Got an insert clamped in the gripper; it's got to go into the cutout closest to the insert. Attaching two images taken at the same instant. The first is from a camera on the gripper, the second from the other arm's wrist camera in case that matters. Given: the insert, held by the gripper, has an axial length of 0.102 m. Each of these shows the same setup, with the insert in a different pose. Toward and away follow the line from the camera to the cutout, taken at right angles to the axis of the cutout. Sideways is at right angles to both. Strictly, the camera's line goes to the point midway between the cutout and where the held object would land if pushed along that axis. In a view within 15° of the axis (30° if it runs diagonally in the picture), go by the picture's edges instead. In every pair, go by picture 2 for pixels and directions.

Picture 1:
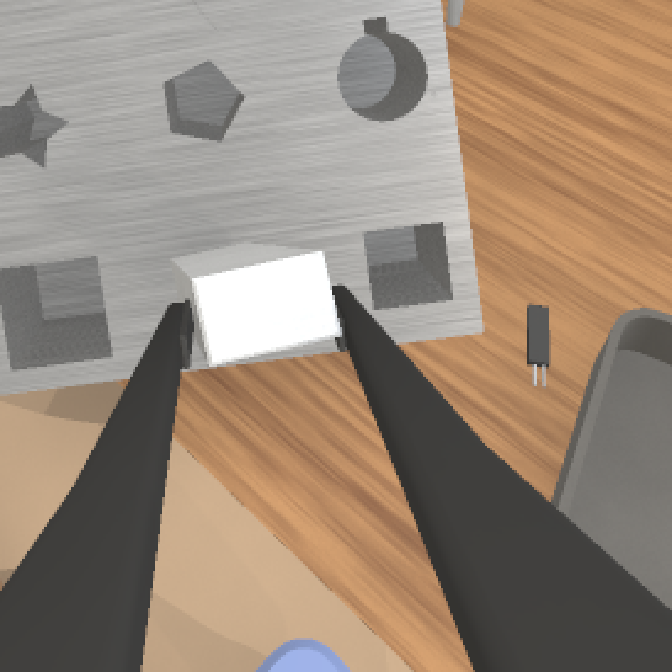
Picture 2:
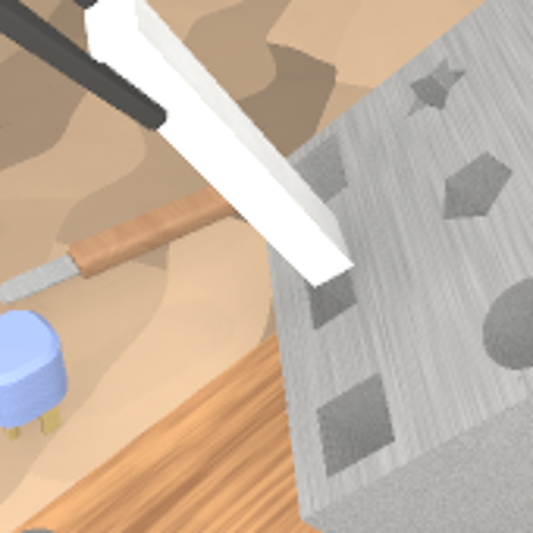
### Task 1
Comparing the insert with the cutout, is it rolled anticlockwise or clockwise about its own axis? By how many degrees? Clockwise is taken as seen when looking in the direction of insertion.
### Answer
Anticlockwise, 3.5°
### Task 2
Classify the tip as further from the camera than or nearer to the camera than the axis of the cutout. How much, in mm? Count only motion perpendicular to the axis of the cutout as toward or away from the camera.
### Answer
Nearer, 0.5 mm
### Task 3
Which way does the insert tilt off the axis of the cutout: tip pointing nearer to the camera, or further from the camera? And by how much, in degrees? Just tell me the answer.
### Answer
Further, 11.8°
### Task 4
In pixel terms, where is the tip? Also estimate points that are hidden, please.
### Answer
[325, 251]
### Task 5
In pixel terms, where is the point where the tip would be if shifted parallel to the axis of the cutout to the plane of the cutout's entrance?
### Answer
[345, 266]
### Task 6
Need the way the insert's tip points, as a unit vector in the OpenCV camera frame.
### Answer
[0.57, 0.53, 0.63]
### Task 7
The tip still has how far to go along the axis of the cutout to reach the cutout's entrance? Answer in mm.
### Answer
8.6 mm

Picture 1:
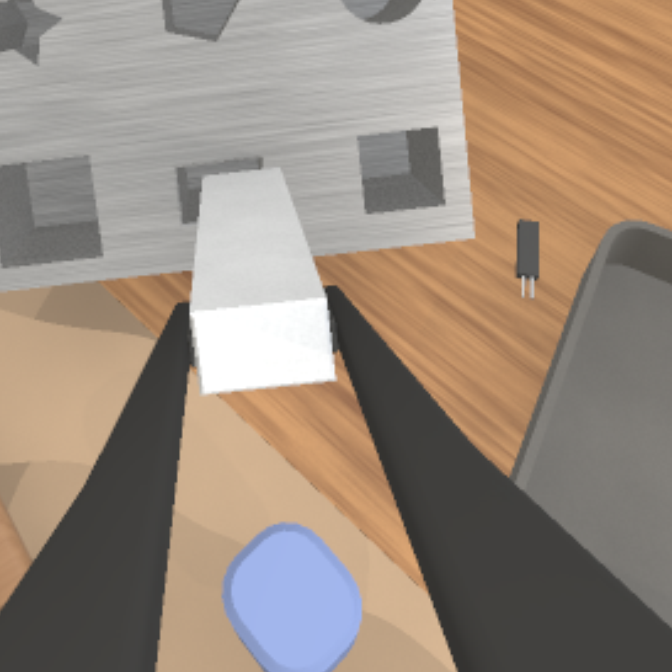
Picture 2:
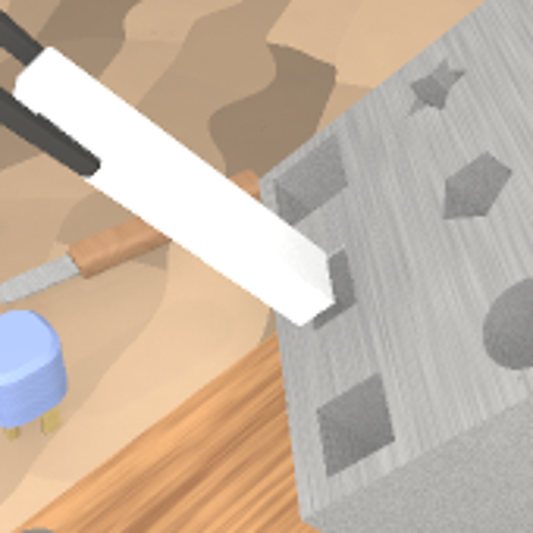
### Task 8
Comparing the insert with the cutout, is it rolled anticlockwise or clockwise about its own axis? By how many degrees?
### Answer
0.0°
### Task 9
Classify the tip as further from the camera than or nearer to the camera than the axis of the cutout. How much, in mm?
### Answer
Nearer, 5.2 mm
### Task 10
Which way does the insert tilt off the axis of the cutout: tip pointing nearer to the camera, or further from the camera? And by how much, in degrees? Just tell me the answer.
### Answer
0.0°
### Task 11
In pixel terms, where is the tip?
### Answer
[313, 289]
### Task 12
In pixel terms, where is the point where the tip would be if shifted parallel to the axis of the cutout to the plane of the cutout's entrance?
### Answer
[331, 302]
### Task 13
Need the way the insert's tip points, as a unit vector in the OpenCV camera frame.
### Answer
[0.73, 0.52, 0.45]
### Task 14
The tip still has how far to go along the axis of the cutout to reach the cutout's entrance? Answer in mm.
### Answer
7.6 mm
